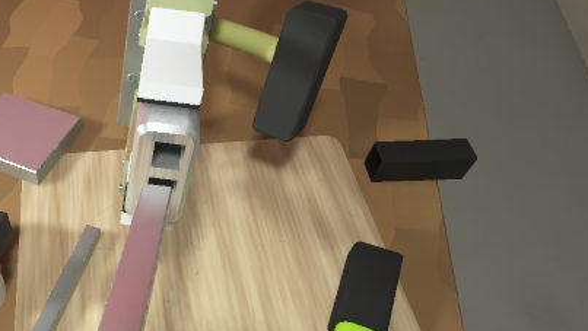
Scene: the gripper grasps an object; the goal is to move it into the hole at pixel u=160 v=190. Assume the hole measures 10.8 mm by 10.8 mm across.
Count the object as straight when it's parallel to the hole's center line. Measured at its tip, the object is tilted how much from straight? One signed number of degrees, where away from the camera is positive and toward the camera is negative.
+10°
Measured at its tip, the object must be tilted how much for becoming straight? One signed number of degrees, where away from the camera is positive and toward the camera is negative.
-10°
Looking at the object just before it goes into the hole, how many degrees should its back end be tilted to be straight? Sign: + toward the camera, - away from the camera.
-10°
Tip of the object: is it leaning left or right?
Right.
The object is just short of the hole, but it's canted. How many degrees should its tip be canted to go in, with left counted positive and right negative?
+5°
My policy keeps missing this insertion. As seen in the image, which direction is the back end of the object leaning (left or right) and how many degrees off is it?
Left, 5 degrees
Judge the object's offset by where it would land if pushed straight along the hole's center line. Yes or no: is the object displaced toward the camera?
Yes
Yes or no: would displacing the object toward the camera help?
No
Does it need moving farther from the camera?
Yes.
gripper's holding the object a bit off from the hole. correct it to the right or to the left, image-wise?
to the right
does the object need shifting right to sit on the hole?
yes
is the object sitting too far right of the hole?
no
